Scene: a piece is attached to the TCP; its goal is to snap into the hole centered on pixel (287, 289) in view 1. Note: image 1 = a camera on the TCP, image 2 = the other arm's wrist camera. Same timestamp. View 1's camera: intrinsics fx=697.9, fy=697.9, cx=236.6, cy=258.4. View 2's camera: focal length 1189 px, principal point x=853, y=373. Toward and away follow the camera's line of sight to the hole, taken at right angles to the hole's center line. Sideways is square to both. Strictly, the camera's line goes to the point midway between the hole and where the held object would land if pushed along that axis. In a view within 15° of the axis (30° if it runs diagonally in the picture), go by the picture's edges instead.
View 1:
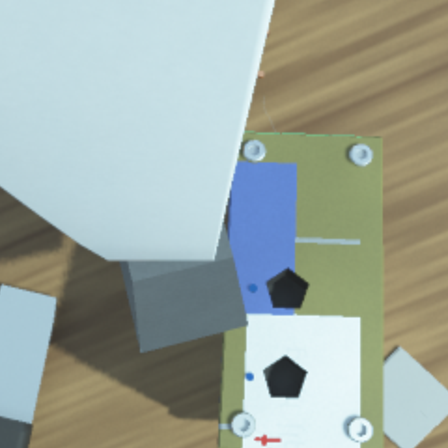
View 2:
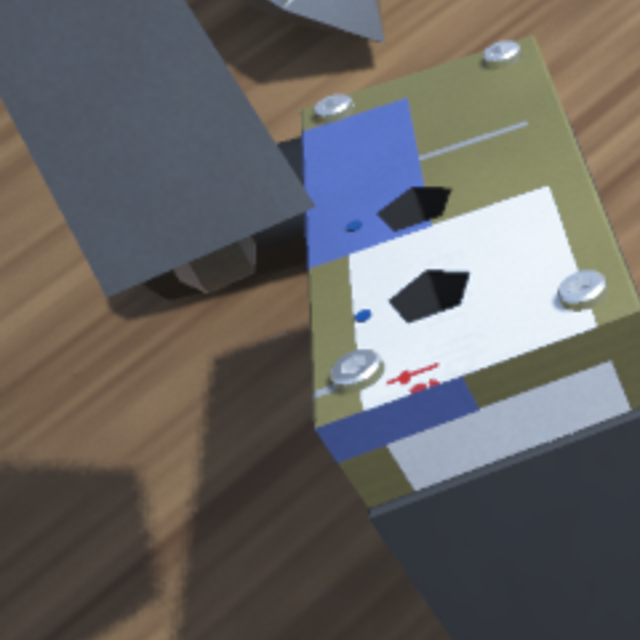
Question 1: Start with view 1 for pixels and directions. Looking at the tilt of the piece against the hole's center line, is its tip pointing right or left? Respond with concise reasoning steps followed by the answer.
Tip at x=181, y=288
20 mm back along its center line: x=177, y=266
If it were straight, that would be at x=173, y=270
The difference has a component of 4.5 px right
At about 4.92 px/mm, that's 4.5 / 4.92 = 0.9 mm
Its back end leans asin(0.9 / 20) = 3° that way, so its tip points left
So: Left
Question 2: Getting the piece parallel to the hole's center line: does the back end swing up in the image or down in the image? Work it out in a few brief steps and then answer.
Tip at x=181, y=288
20 mm back along its center line: x=177, y=266
If it were straight, that would be at x=173, y=270
The difference has a component of 4.2 px up in the image
At about 4.82 px/mm, that's 4.2 / 4.82 = 0.9 mm
Its back end leans asin(0.9 / 20) = 3° that way, so its tip points down in the image
So: Down
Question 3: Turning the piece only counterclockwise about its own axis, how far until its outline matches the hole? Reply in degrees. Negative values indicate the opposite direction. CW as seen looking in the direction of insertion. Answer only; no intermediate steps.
-17
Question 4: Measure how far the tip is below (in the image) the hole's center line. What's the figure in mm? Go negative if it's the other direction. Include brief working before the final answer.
Tip at x=181, y=288, hole at x=287, y=289
Gap along the axis ≈ 0.5 mm
Pushed straight in, it lands at x=181, y=288
Its miss has a component of 1.6 px up in the image
Scale that way ≈ 4.26 px/mm
Offset = 1.6 / 4.26 = 0.4 mm
So: -0.4
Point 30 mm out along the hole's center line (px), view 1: x=297, y=262
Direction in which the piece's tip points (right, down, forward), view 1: [-0.04, 0.26, 0.97]
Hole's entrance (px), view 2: x=415, y=206
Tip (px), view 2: x=223, y=270
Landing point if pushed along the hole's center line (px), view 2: x=225, y=273
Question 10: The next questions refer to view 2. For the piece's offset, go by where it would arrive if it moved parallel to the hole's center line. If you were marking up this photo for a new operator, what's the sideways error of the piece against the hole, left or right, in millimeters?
Left, 24.0 mm
